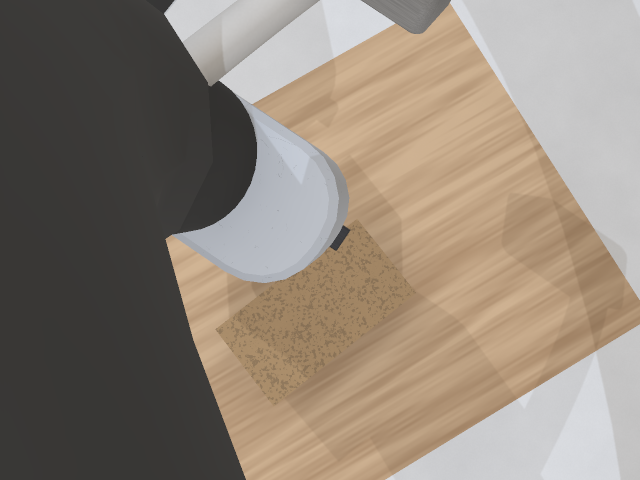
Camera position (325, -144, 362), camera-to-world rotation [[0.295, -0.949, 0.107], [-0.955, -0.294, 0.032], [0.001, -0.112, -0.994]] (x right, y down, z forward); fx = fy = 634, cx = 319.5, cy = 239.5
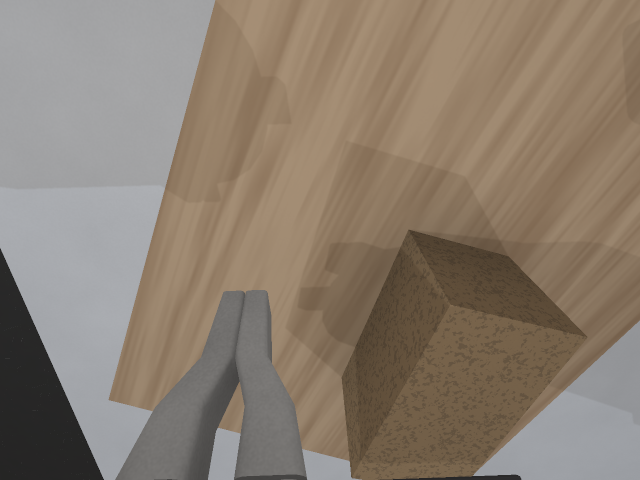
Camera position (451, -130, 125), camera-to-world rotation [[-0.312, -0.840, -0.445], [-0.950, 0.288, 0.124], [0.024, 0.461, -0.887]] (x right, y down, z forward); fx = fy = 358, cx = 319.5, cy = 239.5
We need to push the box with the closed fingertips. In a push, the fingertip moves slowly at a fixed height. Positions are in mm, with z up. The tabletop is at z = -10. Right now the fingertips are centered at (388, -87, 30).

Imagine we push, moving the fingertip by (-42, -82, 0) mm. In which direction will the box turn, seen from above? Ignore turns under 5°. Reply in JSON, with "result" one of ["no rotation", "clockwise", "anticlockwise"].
{"result": "clockwise"}

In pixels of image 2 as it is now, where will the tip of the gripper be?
(512, 333)

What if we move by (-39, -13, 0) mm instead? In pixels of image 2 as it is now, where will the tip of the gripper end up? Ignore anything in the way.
(323, 375)

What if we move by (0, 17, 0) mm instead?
(201, 318)

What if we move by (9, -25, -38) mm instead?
(310, 213)

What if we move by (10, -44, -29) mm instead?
(358, 204)
